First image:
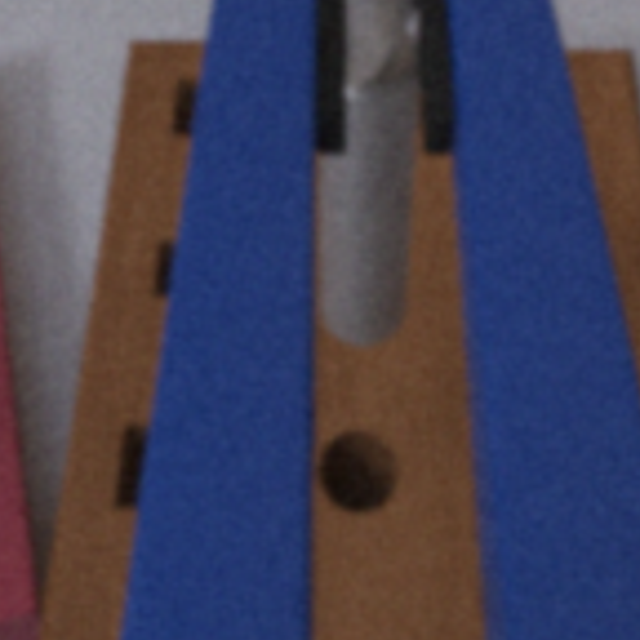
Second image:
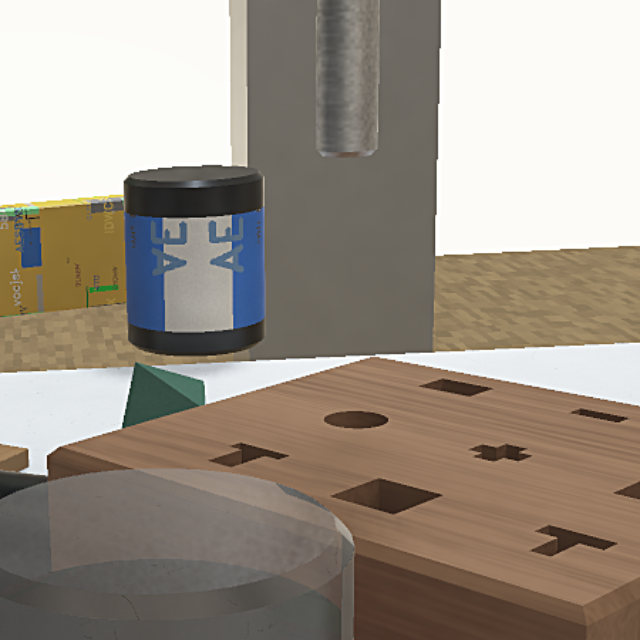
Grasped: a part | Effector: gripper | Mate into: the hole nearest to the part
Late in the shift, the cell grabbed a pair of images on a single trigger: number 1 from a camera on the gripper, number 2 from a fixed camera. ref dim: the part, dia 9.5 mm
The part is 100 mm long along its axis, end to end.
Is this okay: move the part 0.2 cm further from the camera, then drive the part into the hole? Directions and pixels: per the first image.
Yes. It's already straight, so go ahead.
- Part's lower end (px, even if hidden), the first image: (363, 308)
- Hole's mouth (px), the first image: (358, 470)
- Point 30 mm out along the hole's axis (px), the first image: (361, 349)
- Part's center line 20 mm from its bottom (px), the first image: (365, 204)
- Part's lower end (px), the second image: (346, 154)
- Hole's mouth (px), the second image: (356, 419)
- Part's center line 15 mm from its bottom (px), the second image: (347, 57)
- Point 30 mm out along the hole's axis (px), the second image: (358, 239)
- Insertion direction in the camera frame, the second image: [0.05, 0.96, 0.26]
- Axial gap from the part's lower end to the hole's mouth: 4.3 cm
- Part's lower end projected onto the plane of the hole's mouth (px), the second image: (344, 416)
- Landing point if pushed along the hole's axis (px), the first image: (358, 490)
